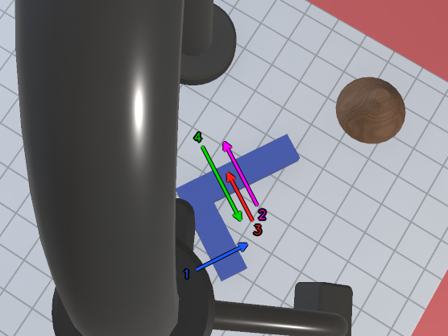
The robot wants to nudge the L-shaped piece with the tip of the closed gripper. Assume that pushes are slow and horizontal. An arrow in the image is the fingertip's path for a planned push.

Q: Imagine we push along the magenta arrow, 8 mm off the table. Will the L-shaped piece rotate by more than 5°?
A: Yes.
